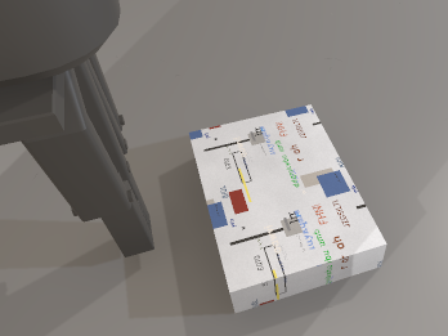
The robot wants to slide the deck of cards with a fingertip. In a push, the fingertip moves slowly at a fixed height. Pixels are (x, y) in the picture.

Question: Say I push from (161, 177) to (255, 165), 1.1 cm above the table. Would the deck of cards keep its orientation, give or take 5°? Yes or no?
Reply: No

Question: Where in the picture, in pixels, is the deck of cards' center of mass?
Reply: (278, 194)

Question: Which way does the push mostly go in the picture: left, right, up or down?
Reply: right
